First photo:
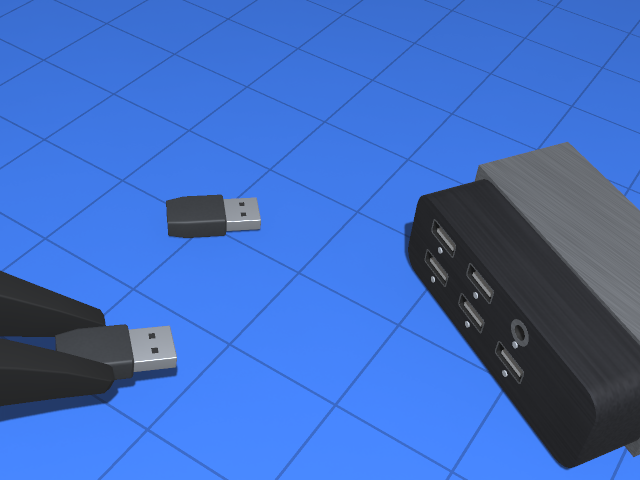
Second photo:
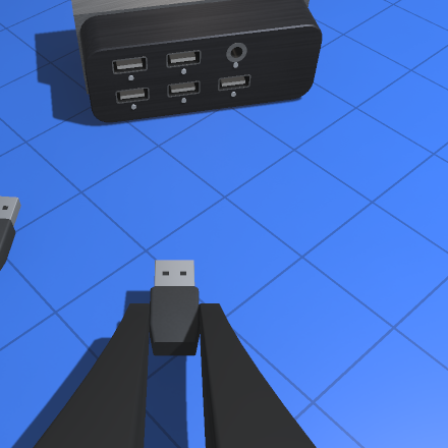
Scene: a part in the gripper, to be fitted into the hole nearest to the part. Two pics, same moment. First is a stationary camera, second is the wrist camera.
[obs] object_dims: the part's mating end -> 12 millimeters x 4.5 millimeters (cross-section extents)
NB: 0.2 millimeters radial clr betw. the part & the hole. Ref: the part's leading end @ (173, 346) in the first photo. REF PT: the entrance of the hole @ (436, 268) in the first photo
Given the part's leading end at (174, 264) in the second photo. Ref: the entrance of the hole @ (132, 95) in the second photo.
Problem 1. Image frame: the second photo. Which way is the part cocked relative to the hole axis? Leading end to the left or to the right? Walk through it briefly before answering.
Leading end at (174, 264)
30 mm back along its center line: (174, 344)
If it were straight, that would be at (192, 348)
The difference has a component of 16.9 px to the left
At about 3.59 px/mm, that's 16.9 / 3.59 = 4.7 mm
Its back end leans asin(4.7 / 30) = 9° that way, so its leading end points to the right
So: right
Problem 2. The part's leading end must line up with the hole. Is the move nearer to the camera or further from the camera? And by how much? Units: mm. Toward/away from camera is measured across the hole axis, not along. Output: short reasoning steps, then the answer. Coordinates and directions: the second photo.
The second photo: leading end at (174, 264), hole at (132, 95)
The first photo: leading end at (173, 346), hole at (436, 268)
Let g be the gap along the axis, d the offset away from the second photo's camera, and s the offset to the right in the second photo
s ≈ 1.8 mm
In the second photo it looks 50.4 mm out along the axis: 0.59 g + 0.81 d - 0.01 s = 50.4
In the first photo it looks 77.1 mm out along the axis: 0.88 g + 0.34 d - 0.33 s = 77.1
Solving: g = 89.4 mm, d = -2.9 mm
So: 2.9 mm further
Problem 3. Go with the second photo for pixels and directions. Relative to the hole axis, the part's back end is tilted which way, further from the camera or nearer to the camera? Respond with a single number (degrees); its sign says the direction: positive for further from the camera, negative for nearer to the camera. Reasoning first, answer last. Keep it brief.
If it were straight, the part would be seen about 53° from end-on
It's seen about 47° from end-on
Its back end leans 53 - 47 = 6° nearer to the camera, so its leading end points further from the camera
So: -6
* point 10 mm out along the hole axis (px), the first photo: (409, 276)
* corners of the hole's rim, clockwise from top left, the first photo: (427, 249), (447, 275), (444, 286), (425, 260)
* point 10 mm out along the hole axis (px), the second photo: (136, 111)
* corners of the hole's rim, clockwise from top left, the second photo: (116, 92), (147, 88), (148, 98), (117, 102)
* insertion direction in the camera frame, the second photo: [-0.17, -0.82, 0.55]
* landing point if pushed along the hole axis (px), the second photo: (135, 88)
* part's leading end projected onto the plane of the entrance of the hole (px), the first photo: (440, 264)
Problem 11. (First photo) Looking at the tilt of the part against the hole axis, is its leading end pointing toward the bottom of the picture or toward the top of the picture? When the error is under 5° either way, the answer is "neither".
down
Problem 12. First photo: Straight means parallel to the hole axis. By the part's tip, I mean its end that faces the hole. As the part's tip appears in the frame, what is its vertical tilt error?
Tip tilted down
